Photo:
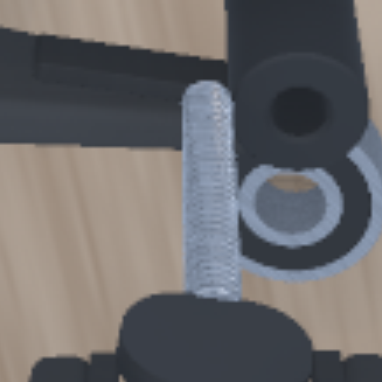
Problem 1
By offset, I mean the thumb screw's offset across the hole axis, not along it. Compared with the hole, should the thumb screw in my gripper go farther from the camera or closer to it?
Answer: It should go farther from the camera.
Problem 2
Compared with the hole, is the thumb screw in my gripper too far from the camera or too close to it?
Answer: It's too close to the camera.
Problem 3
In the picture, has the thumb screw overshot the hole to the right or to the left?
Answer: It has overshot to the left.
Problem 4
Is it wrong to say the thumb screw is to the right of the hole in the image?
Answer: Yes
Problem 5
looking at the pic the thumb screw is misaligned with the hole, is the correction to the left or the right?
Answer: to the right
